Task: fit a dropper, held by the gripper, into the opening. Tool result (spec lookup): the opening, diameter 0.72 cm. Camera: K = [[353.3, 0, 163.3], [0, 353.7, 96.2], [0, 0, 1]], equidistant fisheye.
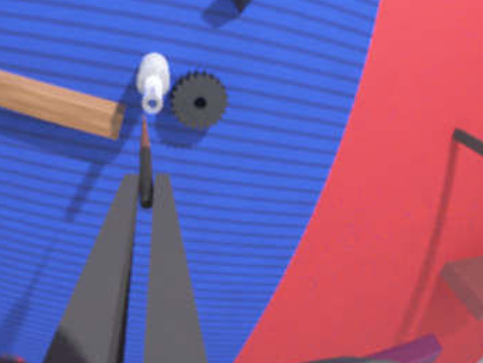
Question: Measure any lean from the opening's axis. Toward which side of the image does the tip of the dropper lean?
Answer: Left

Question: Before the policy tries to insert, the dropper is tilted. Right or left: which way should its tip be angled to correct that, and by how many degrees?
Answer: Right, 3 degrees

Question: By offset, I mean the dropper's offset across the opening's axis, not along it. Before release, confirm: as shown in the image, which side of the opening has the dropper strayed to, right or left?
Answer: Left

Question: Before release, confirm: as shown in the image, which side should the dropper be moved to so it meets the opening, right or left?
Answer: Right

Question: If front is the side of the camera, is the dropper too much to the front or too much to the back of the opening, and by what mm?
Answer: Too much to the back, 3.7 mm.

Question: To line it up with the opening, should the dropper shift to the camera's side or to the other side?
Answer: the camera's side

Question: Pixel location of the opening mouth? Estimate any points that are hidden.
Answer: [152, 104]

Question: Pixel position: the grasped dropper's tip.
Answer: [143, 114]

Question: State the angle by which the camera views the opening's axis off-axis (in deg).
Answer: 18

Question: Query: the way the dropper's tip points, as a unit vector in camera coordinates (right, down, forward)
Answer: [-0.06, -0.30, 0.95]

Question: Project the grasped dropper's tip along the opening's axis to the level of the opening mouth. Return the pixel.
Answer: [144, 109]

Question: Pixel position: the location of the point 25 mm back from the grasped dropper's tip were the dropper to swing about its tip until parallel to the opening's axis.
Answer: [142, 129]

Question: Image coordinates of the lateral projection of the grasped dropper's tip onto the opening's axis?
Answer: [151, 109]

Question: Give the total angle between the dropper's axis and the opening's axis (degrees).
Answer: 3
